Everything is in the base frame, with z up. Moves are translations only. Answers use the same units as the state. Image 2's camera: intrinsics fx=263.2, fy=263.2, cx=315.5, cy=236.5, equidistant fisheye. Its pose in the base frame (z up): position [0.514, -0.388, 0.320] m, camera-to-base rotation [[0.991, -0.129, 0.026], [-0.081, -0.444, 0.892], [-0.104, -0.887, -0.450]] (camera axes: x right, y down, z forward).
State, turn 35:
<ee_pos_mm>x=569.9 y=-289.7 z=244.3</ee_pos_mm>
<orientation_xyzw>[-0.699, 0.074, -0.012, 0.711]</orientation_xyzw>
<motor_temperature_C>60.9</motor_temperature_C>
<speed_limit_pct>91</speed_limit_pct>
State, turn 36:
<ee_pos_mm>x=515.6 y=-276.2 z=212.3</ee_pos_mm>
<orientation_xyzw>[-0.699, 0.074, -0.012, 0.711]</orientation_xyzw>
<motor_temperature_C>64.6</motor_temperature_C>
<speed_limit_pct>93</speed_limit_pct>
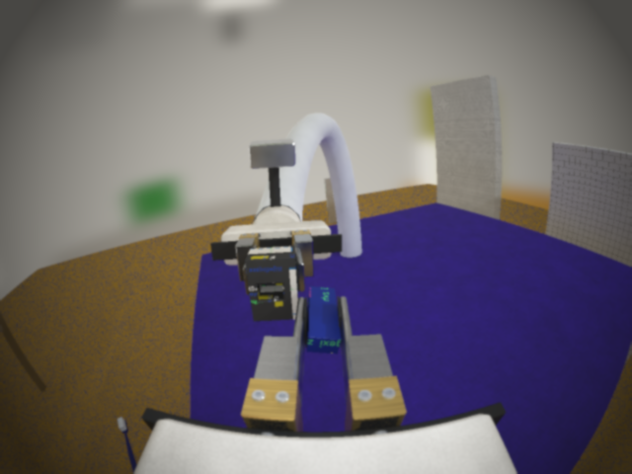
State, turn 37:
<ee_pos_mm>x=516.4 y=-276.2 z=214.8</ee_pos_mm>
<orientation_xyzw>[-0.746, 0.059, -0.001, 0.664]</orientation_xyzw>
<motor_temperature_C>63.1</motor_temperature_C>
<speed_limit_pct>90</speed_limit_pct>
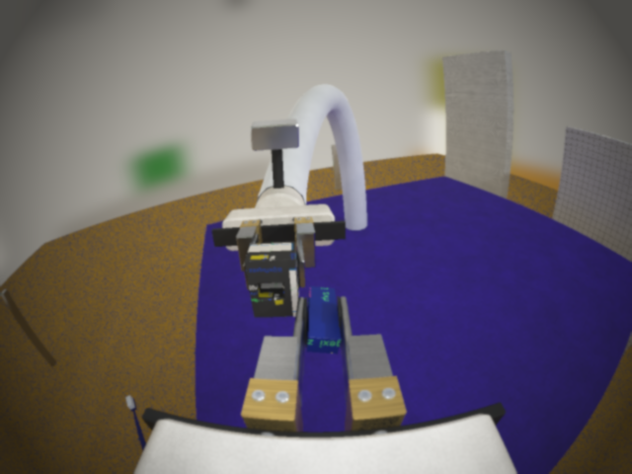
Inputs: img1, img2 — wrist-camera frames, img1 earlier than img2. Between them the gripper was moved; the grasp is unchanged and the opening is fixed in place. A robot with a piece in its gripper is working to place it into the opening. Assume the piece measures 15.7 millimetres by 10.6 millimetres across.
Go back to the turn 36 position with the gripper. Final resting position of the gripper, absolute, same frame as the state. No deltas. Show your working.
Now at x=516.4 y=-276.2 z=214.8
Move by x=-0.8 y=0.0 z=-2.5
x: 516.4 - 0.8 = 515.6
y: -276.2 + 0.0 = -276.2
z: 214.8 - 2.5 = 212.3
Answer: x=515.6 y=-276.2 z=212.3
